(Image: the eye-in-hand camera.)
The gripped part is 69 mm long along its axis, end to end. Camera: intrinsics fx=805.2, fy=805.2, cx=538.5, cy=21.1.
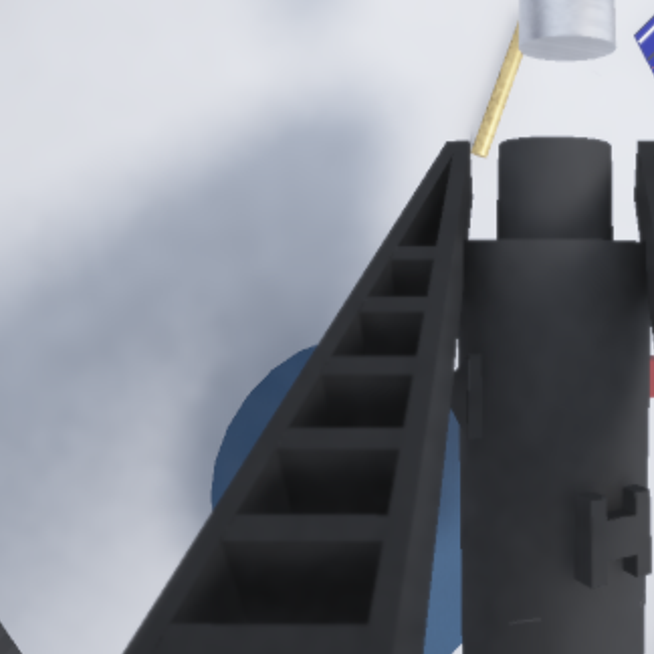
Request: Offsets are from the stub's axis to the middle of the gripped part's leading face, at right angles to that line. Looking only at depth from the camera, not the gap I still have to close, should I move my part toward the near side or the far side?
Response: Toward the near side.
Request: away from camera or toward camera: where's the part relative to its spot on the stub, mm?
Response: away from camera, 16.9 mm
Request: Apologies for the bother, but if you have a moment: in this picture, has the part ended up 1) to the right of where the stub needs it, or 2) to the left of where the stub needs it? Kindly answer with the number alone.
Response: 2
